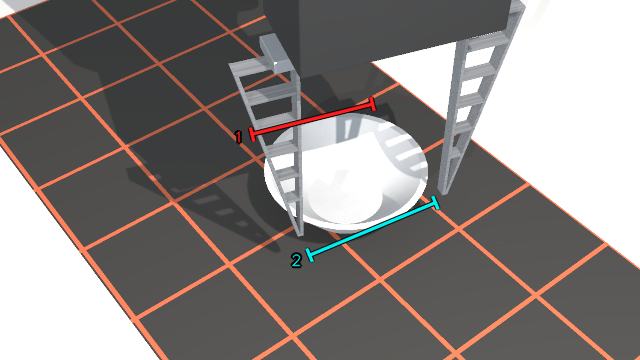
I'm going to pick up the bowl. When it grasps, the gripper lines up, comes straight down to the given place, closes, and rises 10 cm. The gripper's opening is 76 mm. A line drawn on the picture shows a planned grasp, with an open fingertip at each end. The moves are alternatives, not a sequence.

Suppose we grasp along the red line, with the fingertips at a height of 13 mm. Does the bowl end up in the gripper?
No.

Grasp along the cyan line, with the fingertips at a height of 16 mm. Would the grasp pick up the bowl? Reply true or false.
false
